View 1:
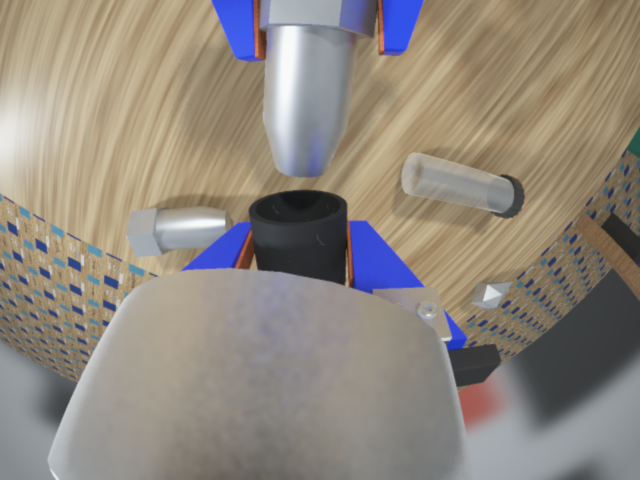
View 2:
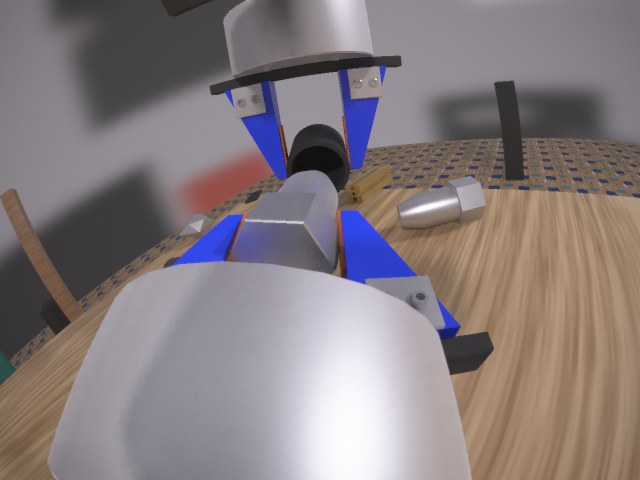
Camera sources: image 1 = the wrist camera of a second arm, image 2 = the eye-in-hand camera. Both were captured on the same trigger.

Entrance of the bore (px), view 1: (297, 204)
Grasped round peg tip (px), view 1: (301, 167)
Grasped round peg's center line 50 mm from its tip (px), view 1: (315, 18)
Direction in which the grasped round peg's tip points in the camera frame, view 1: [-0.10, 0.81, 0.58]
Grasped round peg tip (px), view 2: (314, 186)
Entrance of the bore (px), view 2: (317, 171)
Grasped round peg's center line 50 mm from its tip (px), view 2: (291, 236)
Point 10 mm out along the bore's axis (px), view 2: (317, 179)
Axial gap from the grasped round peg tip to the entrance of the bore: 13 mm
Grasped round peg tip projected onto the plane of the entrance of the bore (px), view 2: (315, 175)
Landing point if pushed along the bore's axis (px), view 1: (303, 202)
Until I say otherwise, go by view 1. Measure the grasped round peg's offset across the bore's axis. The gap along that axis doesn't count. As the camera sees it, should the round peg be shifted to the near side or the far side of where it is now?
the near side
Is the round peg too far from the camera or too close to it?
Too far from the camera, by 2 mm.
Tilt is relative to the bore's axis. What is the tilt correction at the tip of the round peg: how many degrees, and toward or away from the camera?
9° toward the camera
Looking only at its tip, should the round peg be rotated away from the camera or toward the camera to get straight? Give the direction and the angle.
Toward the camera, 9°
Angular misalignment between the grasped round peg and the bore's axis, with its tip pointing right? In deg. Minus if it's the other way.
-6
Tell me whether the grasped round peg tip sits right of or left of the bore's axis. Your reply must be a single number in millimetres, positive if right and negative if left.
2
